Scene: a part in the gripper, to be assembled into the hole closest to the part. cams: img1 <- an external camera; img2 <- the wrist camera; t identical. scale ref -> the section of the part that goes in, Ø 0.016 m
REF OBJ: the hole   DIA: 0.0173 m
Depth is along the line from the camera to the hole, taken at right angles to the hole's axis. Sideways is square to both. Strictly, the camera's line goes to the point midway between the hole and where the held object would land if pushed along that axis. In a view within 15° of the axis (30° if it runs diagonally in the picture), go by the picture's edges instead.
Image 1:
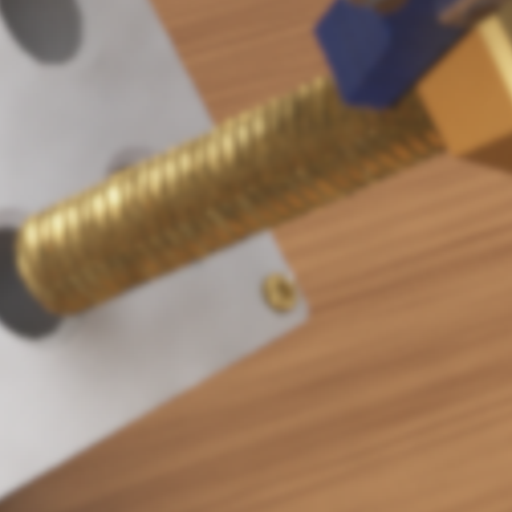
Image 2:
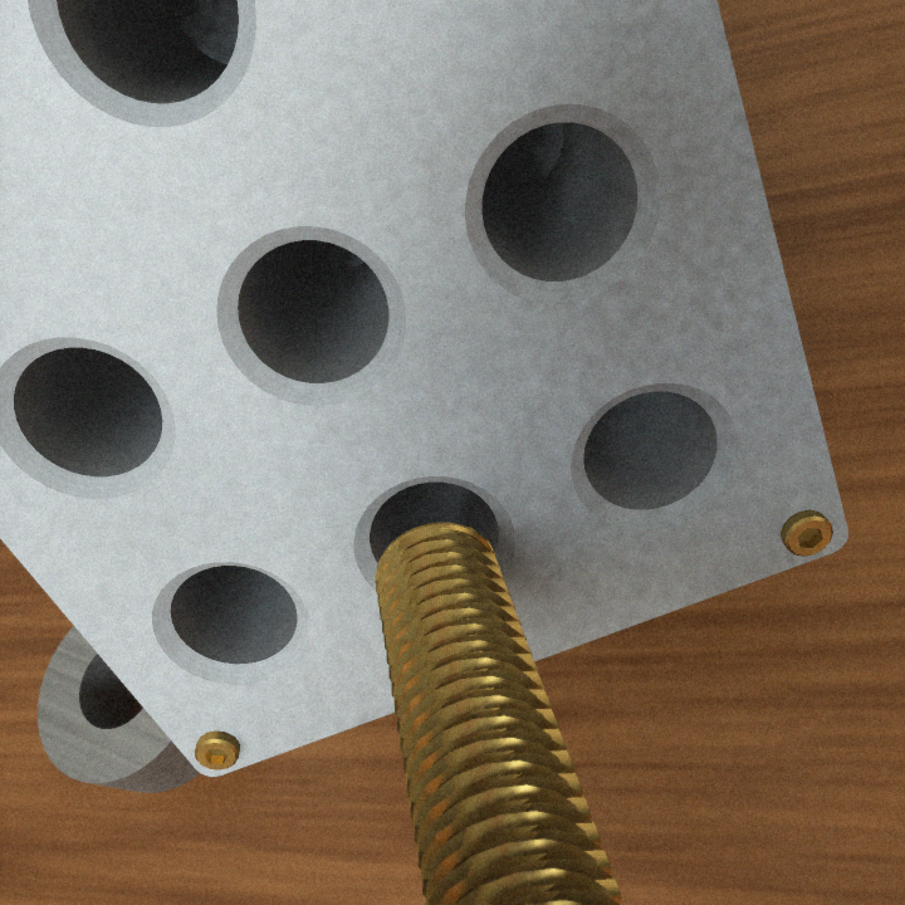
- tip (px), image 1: x=53, y=265
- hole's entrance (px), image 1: x=29, y=278
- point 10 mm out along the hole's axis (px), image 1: x=75, y=252
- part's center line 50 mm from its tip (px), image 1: x=330, y=139
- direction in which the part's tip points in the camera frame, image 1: [-0.75, 0.28, 0.60]
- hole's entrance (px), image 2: x=435, y=546
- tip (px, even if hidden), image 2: x=435, y=571
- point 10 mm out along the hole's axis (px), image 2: x=438, y=593
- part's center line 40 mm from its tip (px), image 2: x=507, y=848
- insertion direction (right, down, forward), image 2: [-0.05, -0.47, 0.88]
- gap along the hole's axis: 5.3 mm
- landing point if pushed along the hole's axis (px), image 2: x=434, y=547
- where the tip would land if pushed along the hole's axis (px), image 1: x=29, y=279
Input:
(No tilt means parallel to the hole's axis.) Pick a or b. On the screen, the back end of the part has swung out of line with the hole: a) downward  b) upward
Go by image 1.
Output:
a
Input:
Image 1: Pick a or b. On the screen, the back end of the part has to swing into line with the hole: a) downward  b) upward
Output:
b
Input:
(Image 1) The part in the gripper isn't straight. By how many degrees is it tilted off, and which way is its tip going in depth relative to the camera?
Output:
6°, tip toward the camera
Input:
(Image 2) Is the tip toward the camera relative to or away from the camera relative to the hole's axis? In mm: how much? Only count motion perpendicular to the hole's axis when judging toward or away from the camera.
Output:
away, 0.2 mm
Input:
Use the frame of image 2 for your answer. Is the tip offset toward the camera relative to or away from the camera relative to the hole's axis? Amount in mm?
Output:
away, 0.2 mm
